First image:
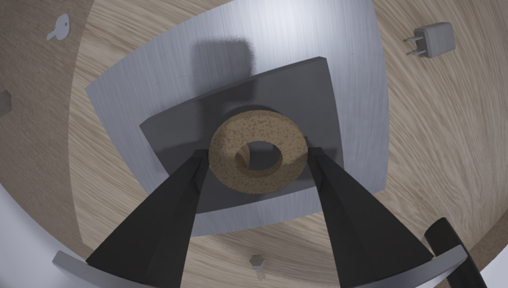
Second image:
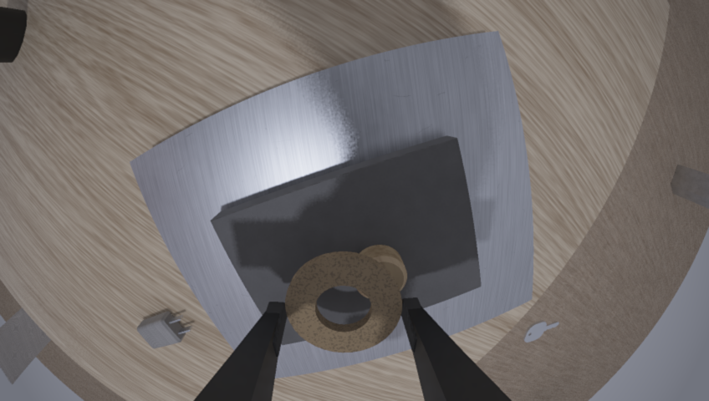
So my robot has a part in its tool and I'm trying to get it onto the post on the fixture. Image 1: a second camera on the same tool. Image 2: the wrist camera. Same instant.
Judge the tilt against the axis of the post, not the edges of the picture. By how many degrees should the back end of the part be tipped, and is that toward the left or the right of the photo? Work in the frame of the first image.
3.2°, toward the left.
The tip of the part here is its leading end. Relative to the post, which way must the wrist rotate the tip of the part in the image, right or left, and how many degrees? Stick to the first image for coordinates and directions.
Right, 3.2 degrees
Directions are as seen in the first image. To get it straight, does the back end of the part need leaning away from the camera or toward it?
Toward the camera
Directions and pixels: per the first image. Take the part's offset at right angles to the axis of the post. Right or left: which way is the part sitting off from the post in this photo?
right
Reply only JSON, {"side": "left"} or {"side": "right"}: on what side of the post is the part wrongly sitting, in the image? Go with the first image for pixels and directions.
{"side": "right"}
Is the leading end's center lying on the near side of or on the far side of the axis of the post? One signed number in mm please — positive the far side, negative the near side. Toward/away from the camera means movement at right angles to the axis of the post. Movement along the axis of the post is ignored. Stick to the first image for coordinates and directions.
-12
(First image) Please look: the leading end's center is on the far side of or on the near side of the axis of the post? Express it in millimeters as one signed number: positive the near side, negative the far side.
12
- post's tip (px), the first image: (228, 164)
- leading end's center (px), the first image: (258, 153)
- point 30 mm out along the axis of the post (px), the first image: (221, 200)
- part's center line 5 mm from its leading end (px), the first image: (258, 159)
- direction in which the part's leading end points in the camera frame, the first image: [-0.03, -0.57, 0.82]
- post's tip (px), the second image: (381, 281)
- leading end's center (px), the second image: (343, 302)
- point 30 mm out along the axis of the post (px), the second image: (392, 324)
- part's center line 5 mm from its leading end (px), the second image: (343, 308)
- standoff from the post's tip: 3 mm
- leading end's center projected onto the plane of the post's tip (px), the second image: (343, 298)
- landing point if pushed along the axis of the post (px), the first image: (258, 150)
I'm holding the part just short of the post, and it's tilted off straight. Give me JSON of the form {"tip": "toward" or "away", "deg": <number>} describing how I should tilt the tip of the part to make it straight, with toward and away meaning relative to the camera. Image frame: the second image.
{"tip": "toward", "deg": 6.4}
